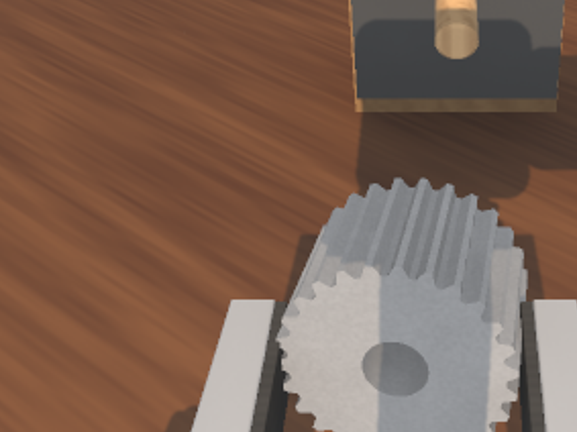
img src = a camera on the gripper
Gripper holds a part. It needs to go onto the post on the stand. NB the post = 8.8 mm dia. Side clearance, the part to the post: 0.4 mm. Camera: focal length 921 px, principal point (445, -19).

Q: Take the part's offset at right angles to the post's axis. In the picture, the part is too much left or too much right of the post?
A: Too much left
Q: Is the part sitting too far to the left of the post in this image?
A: Yes
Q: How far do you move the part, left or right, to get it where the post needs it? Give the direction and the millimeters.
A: 6.3 mm right
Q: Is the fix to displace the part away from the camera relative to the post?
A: No
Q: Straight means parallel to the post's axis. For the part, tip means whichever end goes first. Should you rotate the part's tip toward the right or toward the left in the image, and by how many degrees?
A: Toward the left, 8°
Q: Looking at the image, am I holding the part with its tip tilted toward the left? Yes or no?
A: No
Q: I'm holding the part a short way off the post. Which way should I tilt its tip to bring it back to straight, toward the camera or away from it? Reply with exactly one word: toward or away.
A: toward
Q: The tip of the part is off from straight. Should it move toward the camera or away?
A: toward
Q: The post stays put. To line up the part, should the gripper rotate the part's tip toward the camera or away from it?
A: Rotate the tip 12° toward the camera.
